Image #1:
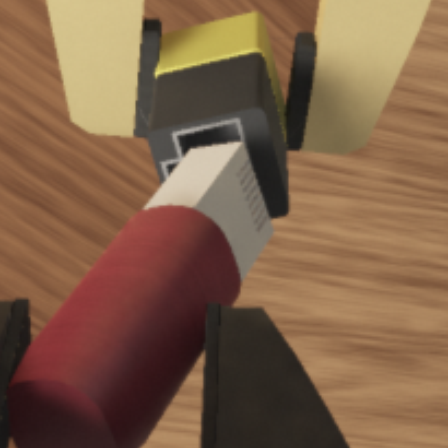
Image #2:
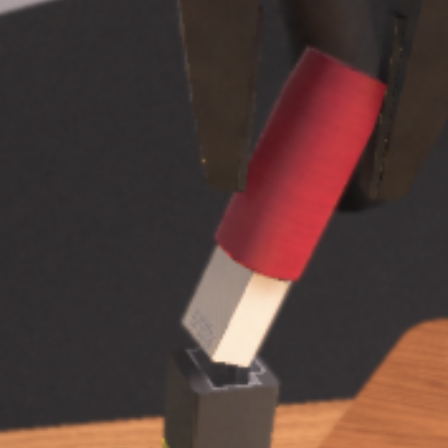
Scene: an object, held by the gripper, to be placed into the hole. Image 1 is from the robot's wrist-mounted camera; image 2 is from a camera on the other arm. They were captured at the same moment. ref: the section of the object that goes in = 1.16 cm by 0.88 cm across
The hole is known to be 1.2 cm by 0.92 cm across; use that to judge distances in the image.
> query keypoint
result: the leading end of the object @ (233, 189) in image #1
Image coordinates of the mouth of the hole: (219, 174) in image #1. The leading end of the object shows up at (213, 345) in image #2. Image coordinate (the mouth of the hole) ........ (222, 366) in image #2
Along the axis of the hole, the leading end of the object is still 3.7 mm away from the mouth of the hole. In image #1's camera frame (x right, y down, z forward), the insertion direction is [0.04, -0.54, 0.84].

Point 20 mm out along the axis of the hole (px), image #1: (215, 263)
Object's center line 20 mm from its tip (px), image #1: (166, 284)
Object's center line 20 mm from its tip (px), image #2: (269, 229)
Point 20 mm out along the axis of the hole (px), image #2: (234, 246)
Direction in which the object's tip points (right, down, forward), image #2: [-0.40, 0.85, 0.35]
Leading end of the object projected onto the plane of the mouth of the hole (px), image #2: (211, 366)
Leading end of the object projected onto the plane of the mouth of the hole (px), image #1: (233, 174)
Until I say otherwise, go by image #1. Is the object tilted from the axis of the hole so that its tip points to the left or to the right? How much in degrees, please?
20° right
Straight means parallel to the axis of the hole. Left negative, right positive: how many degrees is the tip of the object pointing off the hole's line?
20°
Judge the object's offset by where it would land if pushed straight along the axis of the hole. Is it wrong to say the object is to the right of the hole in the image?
No
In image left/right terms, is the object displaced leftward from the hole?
No
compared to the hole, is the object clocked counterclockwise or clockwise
counterclockwise
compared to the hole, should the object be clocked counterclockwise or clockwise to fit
clockwise
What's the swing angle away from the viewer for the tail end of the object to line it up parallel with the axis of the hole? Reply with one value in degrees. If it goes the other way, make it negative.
-4
